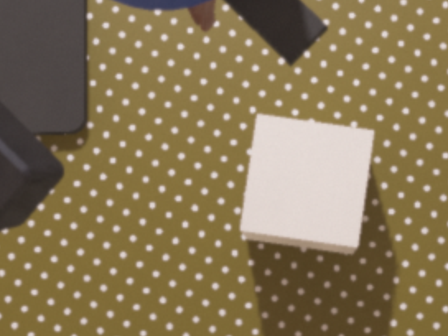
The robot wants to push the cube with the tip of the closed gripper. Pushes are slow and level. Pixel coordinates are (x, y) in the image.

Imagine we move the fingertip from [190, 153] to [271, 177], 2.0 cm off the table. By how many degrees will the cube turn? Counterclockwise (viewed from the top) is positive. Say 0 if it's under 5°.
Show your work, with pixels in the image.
In the image, it goes mostly right.
The center of mass is at [307, 187].
The push's line passes through the center of mass.
Pushing right, through the center of mass, slides it with almost no turn.
Answer: 0
